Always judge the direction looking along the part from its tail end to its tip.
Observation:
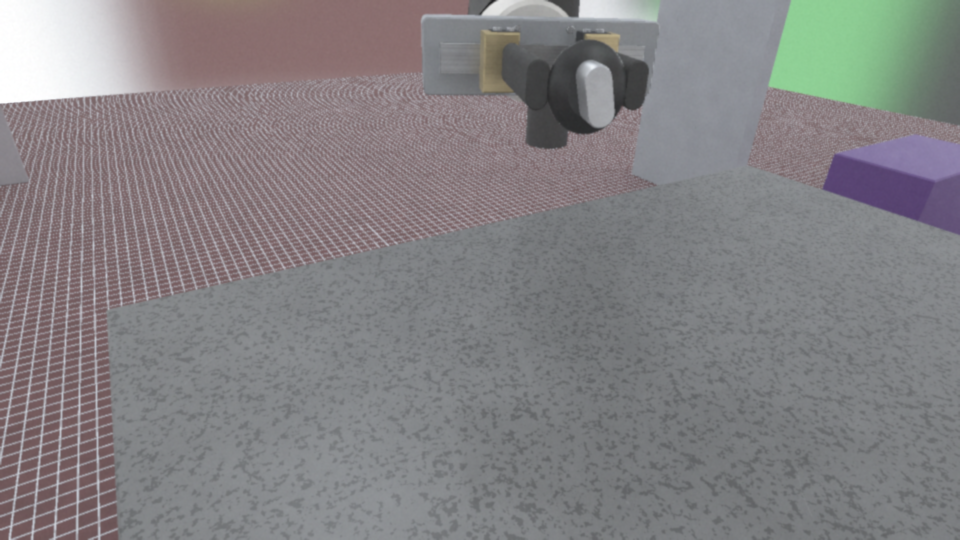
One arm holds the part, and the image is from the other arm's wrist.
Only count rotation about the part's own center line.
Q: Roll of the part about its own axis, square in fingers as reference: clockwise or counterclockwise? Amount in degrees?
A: 12° clockwise
